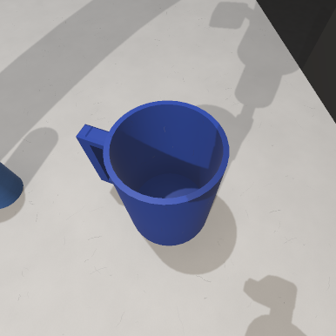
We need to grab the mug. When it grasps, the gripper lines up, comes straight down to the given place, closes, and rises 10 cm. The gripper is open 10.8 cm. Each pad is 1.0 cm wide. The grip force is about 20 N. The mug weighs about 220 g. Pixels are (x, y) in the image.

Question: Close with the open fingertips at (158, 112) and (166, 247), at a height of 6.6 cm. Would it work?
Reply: Yes.
